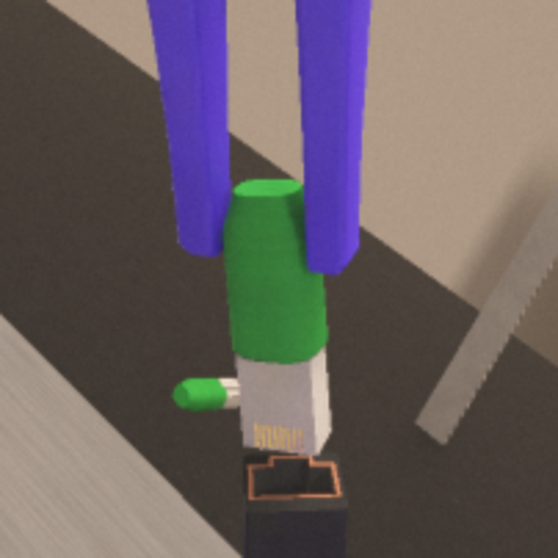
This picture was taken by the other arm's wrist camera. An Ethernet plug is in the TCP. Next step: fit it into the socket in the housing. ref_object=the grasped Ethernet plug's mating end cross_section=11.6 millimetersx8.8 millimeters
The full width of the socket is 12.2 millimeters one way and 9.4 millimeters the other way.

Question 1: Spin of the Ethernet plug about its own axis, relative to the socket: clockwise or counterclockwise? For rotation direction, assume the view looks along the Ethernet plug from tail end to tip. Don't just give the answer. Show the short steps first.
Across its tip, its midline runs from (252, 434) to (324, 444)
Matched to the socket, that would run from (249, 443) to (326, 435)
So it's rolled about 24° clockwise
Answer: clockwise

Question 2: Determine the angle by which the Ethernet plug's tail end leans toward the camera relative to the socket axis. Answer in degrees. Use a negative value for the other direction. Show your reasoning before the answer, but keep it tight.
If it were straight, the Ethernet plug would be seen about 59° from end-on
It's seen about 59° from end-on
Its tail end leans 59 - 59 = 0°
Answer: 0

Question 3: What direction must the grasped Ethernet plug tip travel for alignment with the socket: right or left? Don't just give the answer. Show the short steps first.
Tip at (287, 439), socket at (293, 480)
Gap along the axis ≈ 5.2 mm
Pushed straight in, it lands at (287, 471)
Its miss has a component of 6.1 px left
Scale that way ≈ 6.67 px/mm
Offset = 6.1 / 6.67 = 0.9 mm
Answer: right

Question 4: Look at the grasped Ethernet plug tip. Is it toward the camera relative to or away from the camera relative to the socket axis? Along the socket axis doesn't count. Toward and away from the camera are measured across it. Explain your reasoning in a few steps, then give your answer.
Tip at (287, 439), socket at (293, 480)
Gap along the axis ≈ 5.2 mm
Pushed straight in, it lands at (287, 471)
Its miss has a component of 9.1 px away from the camera
Scale that way ≈ 3.98 px/mm
Offset = 9.1 / 3.98 = 2.3 mm
Answer: away

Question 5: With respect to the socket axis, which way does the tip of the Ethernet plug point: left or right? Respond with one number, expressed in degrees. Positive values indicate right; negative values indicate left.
5
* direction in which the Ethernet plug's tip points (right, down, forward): [0.07, 0.99, 0.14]
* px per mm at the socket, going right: 6.7
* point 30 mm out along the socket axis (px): (295, 288)
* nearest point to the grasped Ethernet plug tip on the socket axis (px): (293, 448)
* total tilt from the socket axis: 5°
